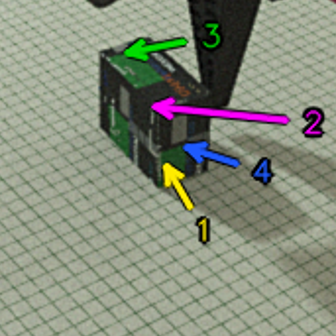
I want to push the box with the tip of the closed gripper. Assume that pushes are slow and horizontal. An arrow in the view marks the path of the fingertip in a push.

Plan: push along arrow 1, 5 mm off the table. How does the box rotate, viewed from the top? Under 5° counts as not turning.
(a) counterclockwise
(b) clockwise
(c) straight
c
